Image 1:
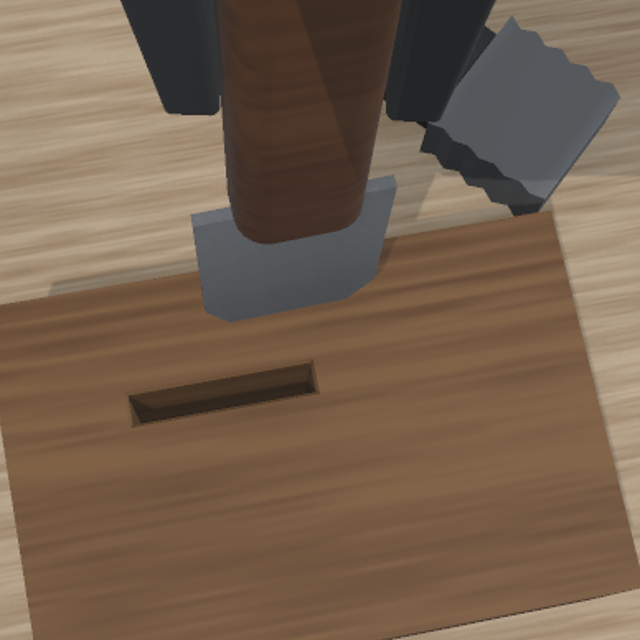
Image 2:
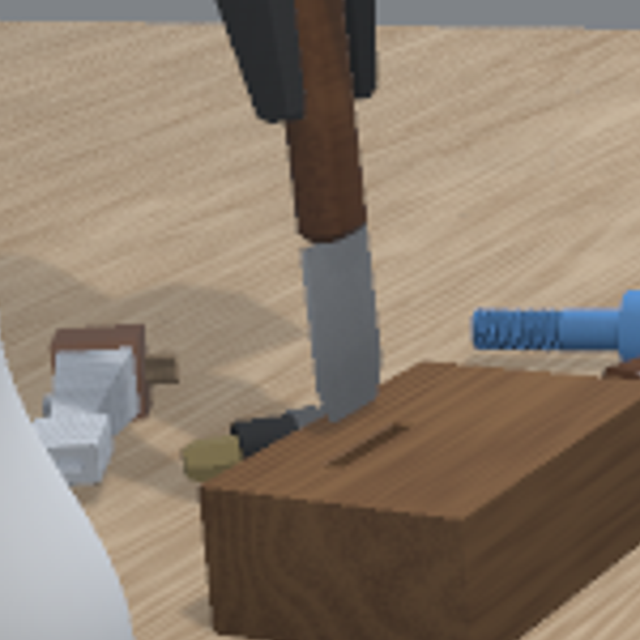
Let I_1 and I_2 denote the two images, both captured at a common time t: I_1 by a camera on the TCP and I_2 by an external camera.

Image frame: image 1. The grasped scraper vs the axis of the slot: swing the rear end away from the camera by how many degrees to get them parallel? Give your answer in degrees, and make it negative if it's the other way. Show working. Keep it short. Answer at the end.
Tip at (288, 308)
50 mm back along its center line: (296, 164)
If it were straight, that would be at (299, 177)
The difference has a component of 13.0 px farther from the camera
At about 7.98 px/mm, that's 13.0 / 7.98 = 1.6 mm
Its rear end leans asin(1.6 / 50) = 2° that way, so its tip points closer to the camera
Final answer: -2
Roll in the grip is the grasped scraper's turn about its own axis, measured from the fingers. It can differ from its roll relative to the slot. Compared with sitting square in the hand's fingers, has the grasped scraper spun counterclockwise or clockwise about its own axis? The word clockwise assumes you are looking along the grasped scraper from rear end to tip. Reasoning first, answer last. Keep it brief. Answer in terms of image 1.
Across its tip, its midline runs from (230, 319) to (345, 296)
Square in the fingers, that would run from (228, 306) to (347, 310)
So it's rolled about 14° counterclockwise
Final answer: Counterclockwise
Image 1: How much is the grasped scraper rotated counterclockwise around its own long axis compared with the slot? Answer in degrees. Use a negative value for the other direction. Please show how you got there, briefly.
Across its tip, its midline runs from (230, 319) to (345, 296)
Matched to the slot, that would run from (229, 318) to (346, 297)
So it's rolled about 2° counterclockwise
Final answer: 2
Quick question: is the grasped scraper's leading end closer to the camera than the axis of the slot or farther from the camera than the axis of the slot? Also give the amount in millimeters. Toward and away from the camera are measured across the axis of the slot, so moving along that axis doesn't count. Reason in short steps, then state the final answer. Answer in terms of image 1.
Image 1: tip at (288, 308), slot at (222, 393)
Image 2: tip at (354, 410), slot at (367, 444)
Let g be the gap along the axis, d the offset away from image 1's camera, and s the offset to the right in image 1
s ≈ 10.6 mm
In image 1 it looks 12.2 mm out along the axis: 0.24 g + 0.96 d - 0.11 s = 12.2
In image 2 it looks 7.8 mm out along the axis: 0.95 g + 0.21 d + 0.23 s = 7.8
Solving: g = 2.7 mm, d = 13.2 mm
Final answer: 13.2 mm farther
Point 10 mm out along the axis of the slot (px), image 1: (220, 377)
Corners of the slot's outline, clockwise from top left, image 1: (127, 394), (310, 362), (316, 391), (132, 424)
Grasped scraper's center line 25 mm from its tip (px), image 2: (341, 302)
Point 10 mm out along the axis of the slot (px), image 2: (364, 400)
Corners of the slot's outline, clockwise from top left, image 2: (322, 464), (392, 423), (411, 425), (341, 467)
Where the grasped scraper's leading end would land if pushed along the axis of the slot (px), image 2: (355, 422)
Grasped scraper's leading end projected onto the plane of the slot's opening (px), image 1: (287, 313)
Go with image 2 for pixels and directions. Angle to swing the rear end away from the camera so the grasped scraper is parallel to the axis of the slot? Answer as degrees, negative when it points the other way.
-1
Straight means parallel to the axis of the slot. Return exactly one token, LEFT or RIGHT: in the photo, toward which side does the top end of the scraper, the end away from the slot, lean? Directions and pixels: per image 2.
LEFT
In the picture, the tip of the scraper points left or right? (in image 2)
right
